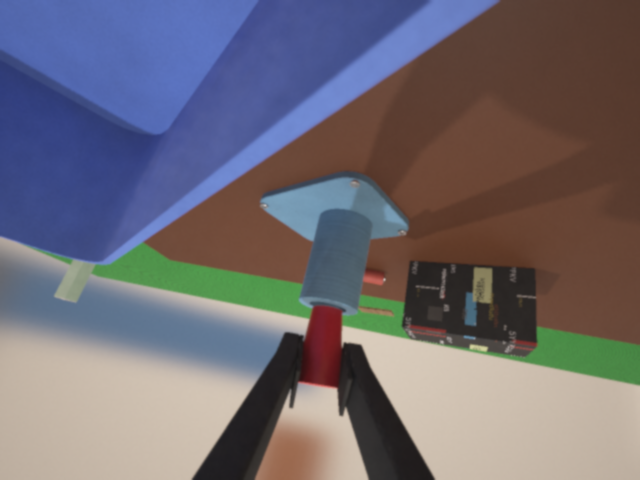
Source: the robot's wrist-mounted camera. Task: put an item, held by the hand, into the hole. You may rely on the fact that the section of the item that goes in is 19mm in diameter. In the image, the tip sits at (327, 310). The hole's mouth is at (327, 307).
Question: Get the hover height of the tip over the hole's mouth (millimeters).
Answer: 1.8 mm
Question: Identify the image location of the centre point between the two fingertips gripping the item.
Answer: (320, 354)
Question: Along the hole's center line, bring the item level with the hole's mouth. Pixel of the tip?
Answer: (328, 306)
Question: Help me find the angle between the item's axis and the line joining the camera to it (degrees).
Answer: 76.0°
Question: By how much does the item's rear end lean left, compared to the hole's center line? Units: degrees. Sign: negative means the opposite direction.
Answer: -4.0
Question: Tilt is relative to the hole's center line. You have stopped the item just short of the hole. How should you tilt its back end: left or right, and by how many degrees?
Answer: Left, 4.0°
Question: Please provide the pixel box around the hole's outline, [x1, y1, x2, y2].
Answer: [309, 301, 346, 312]
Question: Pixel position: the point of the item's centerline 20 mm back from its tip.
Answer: (321, 350)
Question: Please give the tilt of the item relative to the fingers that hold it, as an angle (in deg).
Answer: 50.4°
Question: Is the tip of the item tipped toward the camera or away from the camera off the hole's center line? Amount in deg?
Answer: Away, 3.1°
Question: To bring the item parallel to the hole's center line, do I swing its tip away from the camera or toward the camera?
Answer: Toward
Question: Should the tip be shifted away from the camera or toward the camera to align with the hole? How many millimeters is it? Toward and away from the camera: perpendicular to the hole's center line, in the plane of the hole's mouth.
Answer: Can't tell exactly from this view: somewhere between 4.0 mm toward and 7.0 mm away. A closer look or another angle would help.
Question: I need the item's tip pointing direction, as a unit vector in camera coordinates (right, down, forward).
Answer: [0.14, -0.90, 0.41]
